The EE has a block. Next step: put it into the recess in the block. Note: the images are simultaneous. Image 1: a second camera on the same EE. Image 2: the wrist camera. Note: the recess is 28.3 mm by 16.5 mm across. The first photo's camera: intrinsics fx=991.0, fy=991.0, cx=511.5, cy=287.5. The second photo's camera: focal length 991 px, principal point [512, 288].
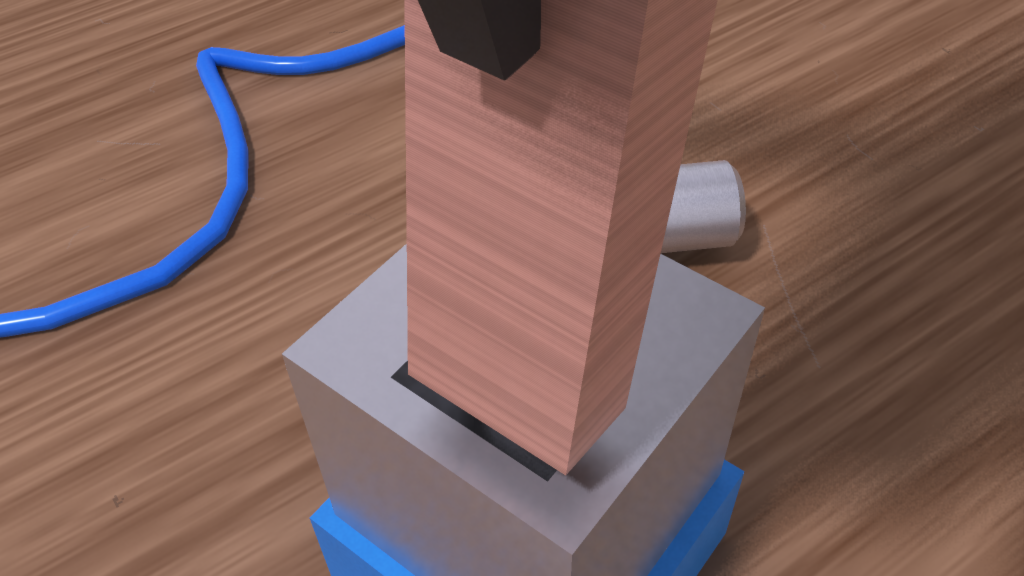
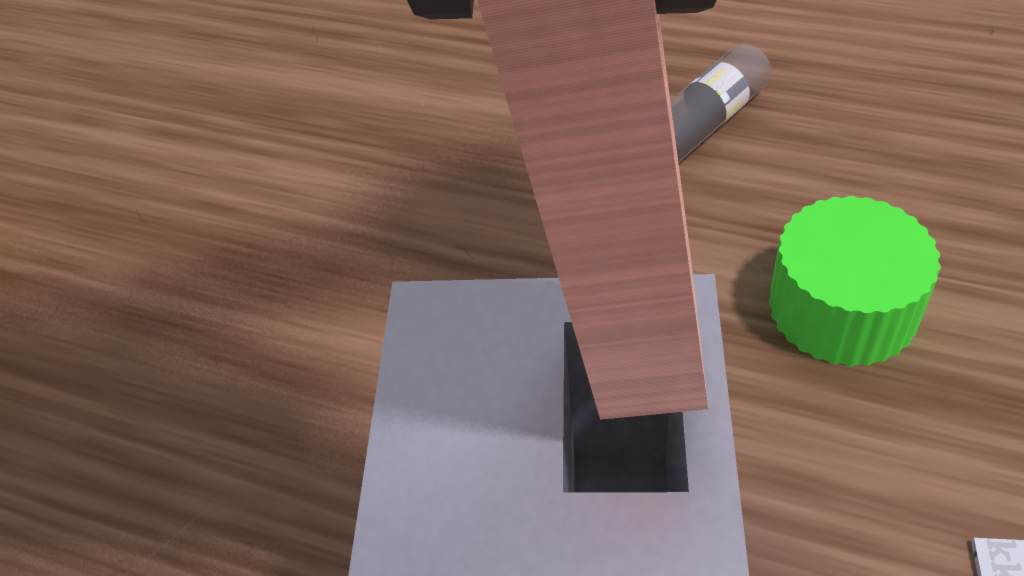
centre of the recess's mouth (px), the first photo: [502, 387]
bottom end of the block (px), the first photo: [515, 392]
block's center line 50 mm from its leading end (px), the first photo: [550, 60]
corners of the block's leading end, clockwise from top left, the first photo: [407, 375], [472, 319], [625, 409], [565, 477]
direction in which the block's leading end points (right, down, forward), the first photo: [-0.07, 0.72, 0.69]
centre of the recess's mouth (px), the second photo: [622, 401]
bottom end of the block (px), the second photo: [648, 336]
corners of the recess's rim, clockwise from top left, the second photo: [564, 321], [675, 319], [688, 492], [562, 492]
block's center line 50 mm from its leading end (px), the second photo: [589, 41]
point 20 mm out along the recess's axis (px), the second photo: [622, 314]
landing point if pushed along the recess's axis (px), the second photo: [647, 368]
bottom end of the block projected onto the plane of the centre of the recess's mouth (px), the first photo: [516, 425]
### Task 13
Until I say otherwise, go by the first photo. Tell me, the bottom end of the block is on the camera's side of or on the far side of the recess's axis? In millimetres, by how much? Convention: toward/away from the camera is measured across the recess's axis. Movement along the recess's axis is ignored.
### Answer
camera's side, 6.4 mm
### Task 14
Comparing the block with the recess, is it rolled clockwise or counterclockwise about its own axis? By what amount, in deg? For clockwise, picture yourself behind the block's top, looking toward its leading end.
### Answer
counterclockwise, 1 degree
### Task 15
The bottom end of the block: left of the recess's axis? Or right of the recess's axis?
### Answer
right
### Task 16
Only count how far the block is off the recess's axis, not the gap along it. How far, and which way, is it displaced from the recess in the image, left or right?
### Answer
1.8 mm right
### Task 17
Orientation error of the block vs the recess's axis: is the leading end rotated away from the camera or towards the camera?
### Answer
towards
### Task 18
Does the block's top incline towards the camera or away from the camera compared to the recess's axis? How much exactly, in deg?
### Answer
away, 6 degrees
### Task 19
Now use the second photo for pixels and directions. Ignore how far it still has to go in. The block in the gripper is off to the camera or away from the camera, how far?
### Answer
Away from the camera, 5.7 mm.
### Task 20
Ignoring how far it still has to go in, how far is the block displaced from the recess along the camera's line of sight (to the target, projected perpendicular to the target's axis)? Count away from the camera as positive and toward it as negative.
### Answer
+5.7 mm
